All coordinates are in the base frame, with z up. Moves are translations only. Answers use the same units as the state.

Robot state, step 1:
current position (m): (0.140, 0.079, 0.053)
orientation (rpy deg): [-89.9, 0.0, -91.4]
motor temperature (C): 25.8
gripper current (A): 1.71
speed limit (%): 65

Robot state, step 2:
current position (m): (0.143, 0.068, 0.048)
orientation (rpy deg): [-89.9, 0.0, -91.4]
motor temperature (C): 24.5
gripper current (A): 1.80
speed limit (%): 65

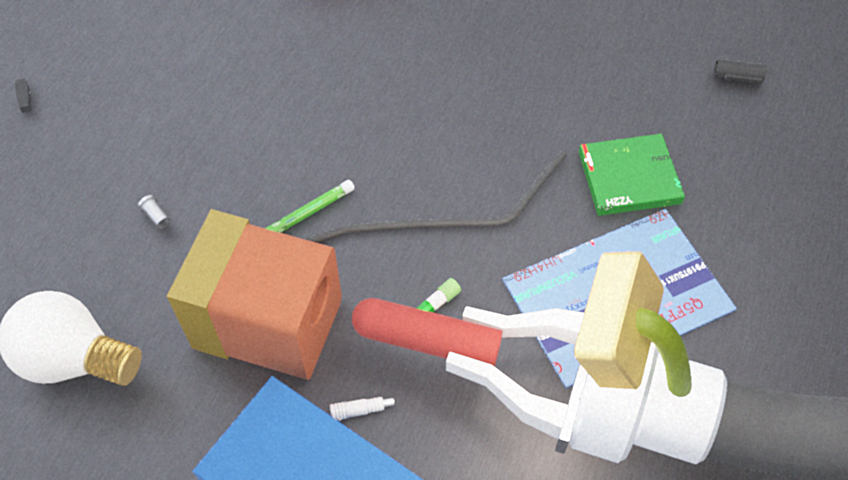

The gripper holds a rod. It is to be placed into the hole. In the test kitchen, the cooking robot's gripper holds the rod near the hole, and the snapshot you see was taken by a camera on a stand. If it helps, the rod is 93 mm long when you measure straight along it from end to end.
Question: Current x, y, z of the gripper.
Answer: (0.143, 0.068, 0.048)
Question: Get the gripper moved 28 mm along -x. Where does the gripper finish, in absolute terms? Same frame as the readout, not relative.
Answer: (0.115, 0.068, 0.048)
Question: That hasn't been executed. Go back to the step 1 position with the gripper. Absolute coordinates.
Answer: (0.140, 0.079, 0.053)
